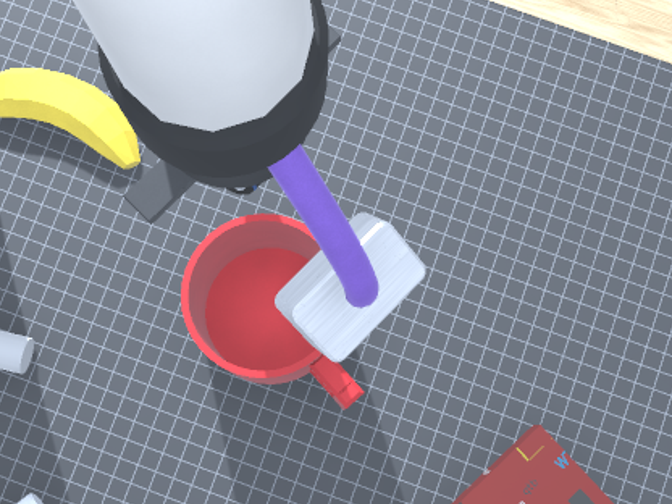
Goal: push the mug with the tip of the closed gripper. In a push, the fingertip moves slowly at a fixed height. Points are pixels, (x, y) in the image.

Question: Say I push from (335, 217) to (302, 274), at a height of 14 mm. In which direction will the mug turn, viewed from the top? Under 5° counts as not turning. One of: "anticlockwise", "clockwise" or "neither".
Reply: neither
